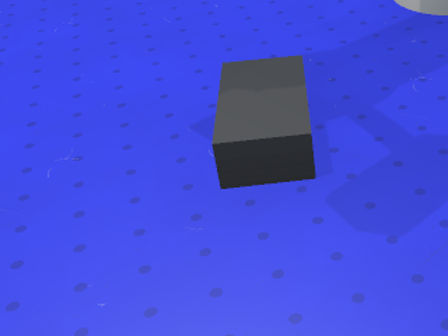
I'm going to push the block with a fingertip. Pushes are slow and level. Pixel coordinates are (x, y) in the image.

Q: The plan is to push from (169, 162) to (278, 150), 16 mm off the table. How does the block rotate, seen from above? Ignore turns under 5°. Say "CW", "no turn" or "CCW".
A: CCW

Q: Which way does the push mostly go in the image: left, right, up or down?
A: right
